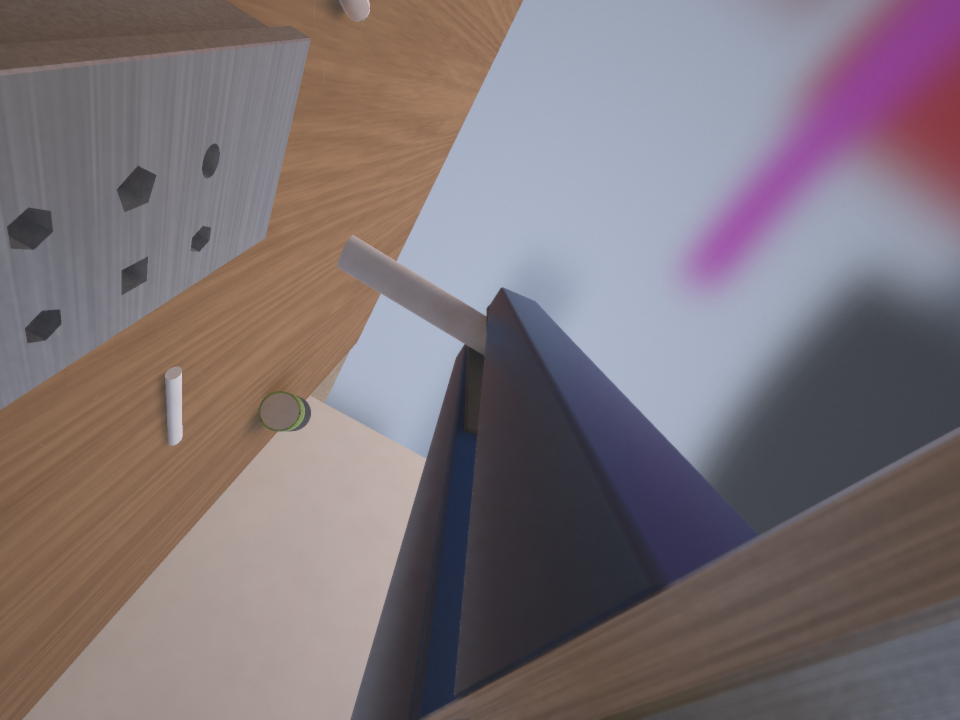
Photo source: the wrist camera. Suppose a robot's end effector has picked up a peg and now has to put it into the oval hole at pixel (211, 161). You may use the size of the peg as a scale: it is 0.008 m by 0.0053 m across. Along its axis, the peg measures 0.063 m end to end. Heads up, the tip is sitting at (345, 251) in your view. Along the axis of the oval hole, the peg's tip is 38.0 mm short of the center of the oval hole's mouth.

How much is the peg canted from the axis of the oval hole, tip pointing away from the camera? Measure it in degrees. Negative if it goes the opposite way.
+1
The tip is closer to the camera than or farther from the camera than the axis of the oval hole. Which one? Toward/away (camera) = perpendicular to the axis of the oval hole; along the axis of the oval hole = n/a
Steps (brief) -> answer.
Tip at (345, 251), oval hole at (211, 161)
Gap along the axis ≈ 38.0 mm
Pushed straight in, it lands at (171, 149)
Its miss has a component of 40.6 px closer to the camera
Scale that way ≈ 2.92 px/mm
Offset = 40.6 / 2.92 = 13.9 mm
So: closer
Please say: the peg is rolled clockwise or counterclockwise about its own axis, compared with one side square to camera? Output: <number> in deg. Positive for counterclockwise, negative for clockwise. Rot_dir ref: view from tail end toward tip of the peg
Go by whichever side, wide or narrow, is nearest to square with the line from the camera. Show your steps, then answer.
Across its tip, its midline runs from (340, 266) to (351, 236)
Square to the camera, that would run from (336, 268) to (355, 234)
So it's rolled about 35° counterclockwise
So: +35
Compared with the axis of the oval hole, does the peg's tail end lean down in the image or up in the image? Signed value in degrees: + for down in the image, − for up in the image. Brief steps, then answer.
Tip at (345, 251)
30 mm back along its center line: (472, 328)
If it were straight, that would be at (473, 326)
The difference has a component of 2.3 px down in the image
At about 4.81 px/mm, that's 2.3 / 4.81 = 0.5 mm
Its tail end leans asin(0.5 / 30) = 1° that way, so its tip points up in the image
So: +1
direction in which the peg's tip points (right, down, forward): [-0.85, -0.51, -0.09]
